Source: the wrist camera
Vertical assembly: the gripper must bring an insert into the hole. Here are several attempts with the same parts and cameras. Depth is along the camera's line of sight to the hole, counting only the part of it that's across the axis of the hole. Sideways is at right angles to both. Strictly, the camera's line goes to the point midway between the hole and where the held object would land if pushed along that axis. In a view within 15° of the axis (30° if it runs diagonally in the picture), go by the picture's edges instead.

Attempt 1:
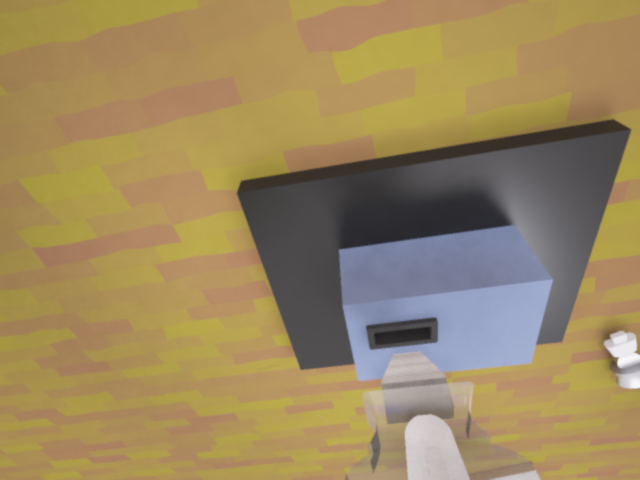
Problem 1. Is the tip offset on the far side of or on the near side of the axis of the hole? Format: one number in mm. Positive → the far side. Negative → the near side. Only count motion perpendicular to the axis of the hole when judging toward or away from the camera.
0
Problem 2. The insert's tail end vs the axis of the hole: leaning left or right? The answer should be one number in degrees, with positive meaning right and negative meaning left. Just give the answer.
0
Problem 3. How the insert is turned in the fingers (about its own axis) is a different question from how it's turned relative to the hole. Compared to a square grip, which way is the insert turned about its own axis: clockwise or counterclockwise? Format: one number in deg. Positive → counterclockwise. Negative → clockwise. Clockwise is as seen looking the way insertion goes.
0
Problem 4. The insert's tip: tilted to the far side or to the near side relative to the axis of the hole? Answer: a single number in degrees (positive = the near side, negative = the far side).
0
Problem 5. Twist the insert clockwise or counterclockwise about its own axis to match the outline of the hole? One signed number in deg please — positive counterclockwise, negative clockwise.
0
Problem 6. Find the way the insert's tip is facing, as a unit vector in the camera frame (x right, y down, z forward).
[0.00, -0.61, 0.80]

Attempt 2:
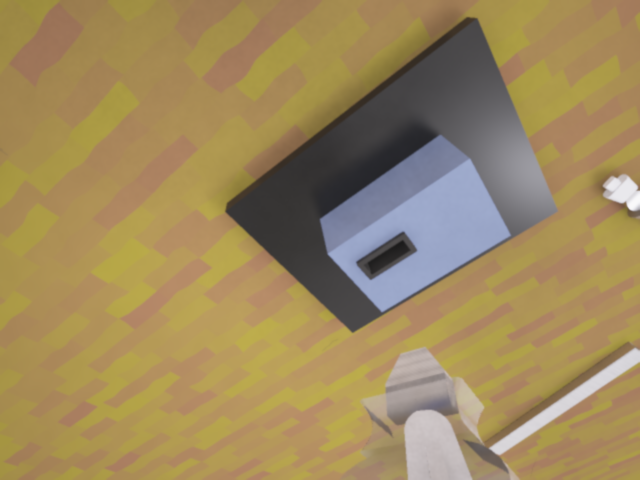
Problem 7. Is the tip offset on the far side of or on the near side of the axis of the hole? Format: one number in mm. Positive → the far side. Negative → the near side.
4
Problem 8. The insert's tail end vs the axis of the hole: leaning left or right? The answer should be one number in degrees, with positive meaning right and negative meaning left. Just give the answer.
-13
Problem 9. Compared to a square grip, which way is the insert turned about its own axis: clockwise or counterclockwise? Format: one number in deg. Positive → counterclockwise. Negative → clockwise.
24
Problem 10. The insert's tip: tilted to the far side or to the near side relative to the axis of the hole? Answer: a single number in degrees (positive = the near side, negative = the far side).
3
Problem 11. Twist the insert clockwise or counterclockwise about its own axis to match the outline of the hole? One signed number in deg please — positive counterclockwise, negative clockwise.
2
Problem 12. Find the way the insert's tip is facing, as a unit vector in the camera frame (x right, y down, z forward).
[0.08, -0.65, 0.76]

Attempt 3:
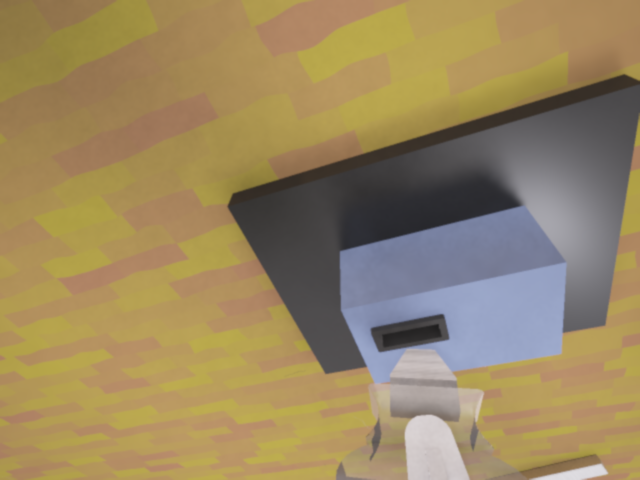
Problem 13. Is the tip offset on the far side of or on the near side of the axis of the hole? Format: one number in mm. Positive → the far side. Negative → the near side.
3
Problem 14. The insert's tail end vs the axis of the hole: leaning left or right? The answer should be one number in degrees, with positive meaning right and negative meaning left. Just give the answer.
-7
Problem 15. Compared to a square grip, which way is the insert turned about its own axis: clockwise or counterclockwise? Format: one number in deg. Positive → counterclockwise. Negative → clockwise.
-2
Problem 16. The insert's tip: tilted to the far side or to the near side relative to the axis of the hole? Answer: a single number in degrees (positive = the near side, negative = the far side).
2
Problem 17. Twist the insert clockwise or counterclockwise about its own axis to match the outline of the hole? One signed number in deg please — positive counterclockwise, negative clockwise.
11
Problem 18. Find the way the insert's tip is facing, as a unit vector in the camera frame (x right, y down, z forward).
[0.14, -0.66, 0.74]

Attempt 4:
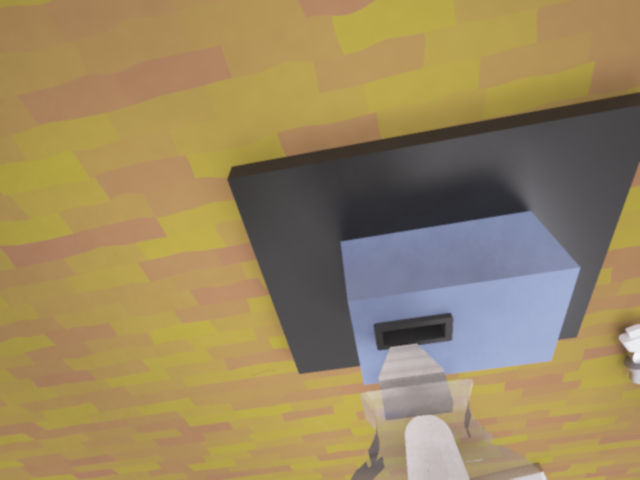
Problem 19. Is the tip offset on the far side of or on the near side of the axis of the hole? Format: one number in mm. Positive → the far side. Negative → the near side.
5
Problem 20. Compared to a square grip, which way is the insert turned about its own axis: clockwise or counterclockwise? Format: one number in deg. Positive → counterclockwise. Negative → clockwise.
0
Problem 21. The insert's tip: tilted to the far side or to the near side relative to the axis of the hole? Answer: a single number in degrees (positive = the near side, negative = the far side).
6
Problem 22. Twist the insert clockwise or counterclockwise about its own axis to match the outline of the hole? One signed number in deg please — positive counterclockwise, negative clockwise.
0
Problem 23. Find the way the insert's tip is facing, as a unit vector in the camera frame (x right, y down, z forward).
[-0.05, -0.69, 0.73]

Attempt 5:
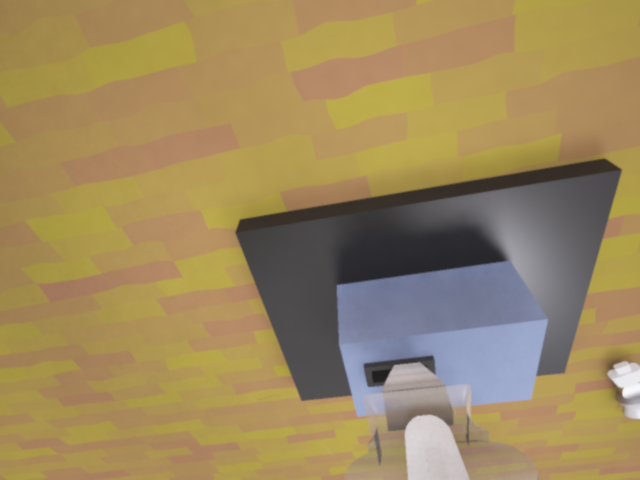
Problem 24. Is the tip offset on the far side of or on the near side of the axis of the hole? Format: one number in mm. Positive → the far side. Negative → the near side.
-4
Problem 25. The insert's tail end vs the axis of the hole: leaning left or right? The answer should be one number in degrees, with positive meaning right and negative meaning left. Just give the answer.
1
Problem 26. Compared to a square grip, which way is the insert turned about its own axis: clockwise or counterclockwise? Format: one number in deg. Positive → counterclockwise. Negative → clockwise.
0
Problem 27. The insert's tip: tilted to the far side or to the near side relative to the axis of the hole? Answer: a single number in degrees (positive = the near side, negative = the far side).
-6
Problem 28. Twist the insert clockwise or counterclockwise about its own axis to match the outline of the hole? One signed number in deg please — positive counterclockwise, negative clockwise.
1
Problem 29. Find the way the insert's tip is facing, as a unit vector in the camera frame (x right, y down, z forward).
[0.02, -0.49, 0.87]

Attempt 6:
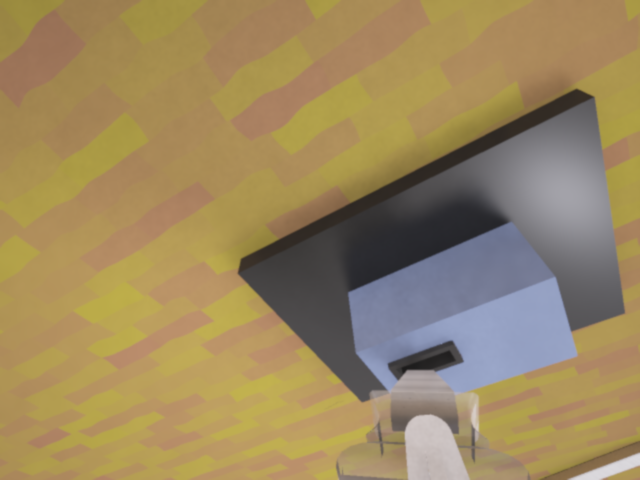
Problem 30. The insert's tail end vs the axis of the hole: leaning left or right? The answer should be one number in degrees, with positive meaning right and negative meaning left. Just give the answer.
-8
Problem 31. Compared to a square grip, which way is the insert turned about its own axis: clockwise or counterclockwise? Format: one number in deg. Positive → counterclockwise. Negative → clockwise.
1
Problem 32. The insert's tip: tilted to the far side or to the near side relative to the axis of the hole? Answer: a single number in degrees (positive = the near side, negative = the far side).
-14
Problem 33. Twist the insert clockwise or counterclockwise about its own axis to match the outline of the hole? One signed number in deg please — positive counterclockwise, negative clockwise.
20
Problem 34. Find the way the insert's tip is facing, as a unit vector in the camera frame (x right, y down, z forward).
[0.18, -0.43, 0.89]

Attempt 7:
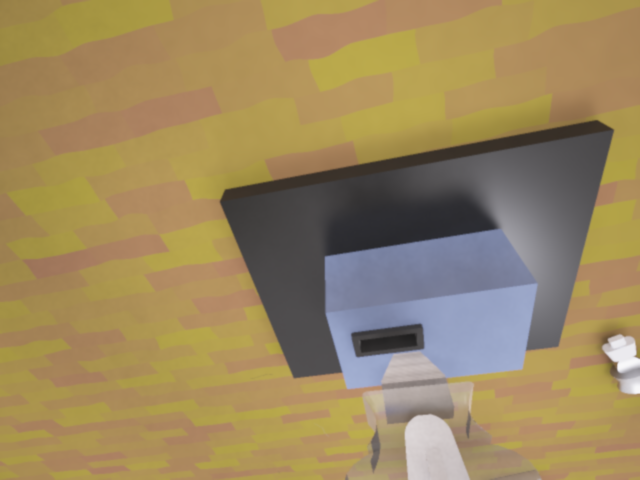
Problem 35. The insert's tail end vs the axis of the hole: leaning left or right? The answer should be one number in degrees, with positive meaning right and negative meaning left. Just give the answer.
0
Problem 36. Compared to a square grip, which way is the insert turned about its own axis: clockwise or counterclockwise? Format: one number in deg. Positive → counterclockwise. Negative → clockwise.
0
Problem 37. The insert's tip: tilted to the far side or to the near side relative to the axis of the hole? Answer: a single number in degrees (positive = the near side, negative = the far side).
1
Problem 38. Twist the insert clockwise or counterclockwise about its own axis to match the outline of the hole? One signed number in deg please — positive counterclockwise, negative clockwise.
1
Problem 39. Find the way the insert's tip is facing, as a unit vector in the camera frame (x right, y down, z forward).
[0.00, -0.61, 0.80]

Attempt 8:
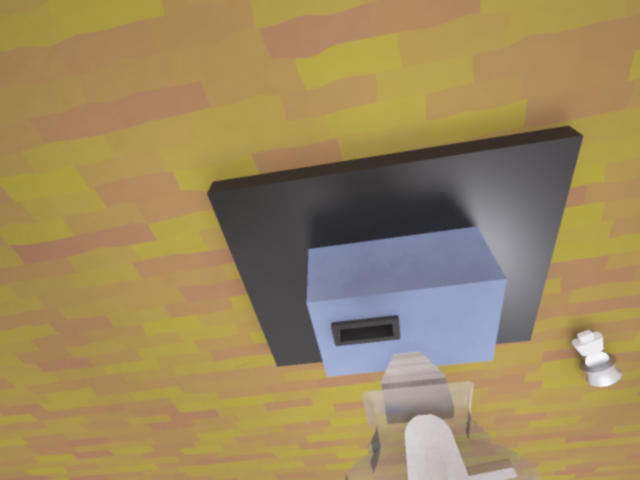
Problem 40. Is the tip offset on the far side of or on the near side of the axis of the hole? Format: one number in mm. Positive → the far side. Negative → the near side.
0
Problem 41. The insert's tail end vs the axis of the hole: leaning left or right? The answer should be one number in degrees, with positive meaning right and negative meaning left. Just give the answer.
0
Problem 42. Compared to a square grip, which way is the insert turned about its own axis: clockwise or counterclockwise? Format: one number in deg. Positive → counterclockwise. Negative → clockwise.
0
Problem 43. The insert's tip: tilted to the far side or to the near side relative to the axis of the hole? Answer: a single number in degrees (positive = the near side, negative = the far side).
0
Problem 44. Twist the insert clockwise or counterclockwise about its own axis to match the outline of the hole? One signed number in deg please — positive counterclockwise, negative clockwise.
-1
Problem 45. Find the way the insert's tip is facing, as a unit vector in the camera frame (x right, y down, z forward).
[0.00, -0.61, 0.80]
